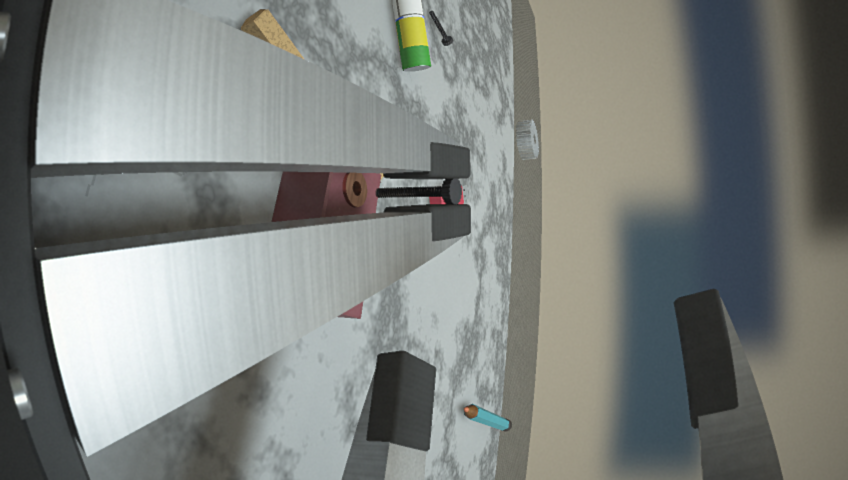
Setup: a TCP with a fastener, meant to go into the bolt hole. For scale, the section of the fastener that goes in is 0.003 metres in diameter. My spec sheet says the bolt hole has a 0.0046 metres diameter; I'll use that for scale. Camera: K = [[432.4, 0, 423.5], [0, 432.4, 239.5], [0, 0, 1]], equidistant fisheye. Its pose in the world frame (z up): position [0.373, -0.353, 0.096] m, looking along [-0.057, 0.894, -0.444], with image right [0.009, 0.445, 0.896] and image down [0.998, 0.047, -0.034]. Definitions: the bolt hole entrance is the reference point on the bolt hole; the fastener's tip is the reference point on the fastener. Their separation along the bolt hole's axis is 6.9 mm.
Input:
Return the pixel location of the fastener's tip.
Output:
(378, 192)
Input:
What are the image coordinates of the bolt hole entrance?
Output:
(357, 188)
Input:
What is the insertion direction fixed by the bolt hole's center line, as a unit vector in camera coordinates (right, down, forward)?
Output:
[-0.90, 0.03, 0.44]
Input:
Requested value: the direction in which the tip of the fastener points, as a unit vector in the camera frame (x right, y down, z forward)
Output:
[-0.85, -0.04, 0.52]
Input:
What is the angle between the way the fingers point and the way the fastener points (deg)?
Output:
90°
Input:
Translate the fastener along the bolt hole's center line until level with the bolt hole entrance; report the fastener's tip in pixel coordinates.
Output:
(358, 194)
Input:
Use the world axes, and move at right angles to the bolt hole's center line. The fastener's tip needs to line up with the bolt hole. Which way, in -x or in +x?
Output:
-x
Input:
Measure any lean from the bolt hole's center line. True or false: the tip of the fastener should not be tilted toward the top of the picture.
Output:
True
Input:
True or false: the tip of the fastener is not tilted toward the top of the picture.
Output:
False
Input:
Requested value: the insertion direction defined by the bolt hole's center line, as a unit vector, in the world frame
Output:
[0.00, 0.00, -1.00]
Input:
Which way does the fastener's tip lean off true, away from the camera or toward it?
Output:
Away
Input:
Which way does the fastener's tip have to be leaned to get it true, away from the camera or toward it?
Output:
Toward
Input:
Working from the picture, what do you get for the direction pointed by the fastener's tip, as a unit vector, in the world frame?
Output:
[-0.08, 0.09, -0.99]
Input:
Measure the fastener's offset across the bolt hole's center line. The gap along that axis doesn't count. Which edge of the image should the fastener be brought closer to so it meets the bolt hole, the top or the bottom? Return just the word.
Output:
top
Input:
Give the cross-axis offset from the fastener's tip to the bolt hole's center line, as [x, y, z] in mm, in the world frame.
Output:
[-1.9, -0.9, 0.0]
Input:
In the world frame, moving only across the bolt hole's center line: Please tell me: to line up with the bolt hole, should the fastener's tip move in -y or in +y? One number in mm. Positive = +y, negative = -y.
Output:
-1
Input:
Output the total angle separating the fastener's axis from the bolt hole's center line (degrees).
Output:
7°
